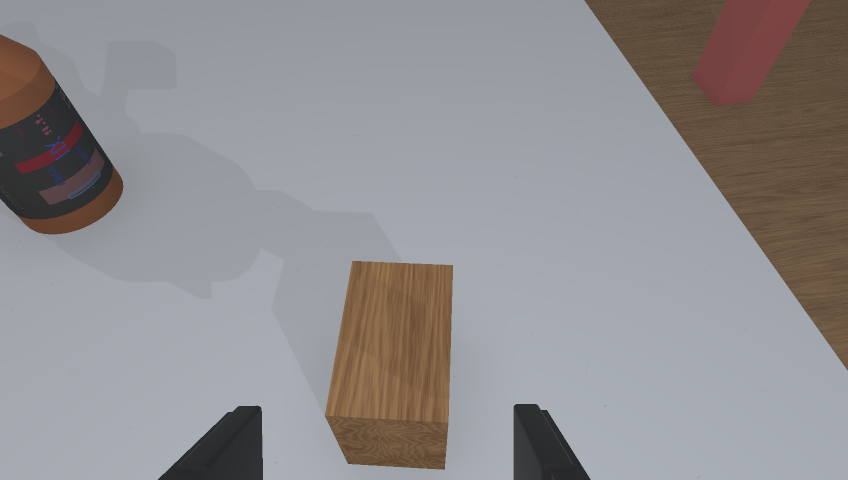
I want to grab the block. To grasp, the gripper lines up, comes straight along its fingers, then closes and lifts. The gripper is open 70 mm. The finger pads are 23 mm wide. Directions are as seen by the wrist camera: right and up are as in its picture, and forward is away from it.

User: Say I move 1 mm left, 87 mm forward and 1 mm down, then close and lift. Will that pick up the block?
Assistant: Yes.
